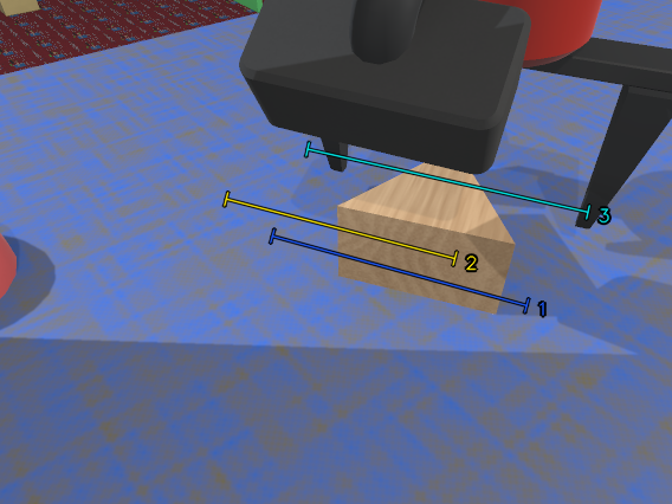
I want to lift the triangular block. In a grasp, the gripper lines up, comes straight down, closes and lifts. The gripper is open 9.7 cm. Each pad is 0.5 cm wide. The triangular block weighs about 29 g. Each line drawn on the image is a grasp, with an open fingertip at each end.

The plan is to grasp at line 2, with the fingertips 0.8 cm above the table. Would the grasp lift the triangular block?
No.
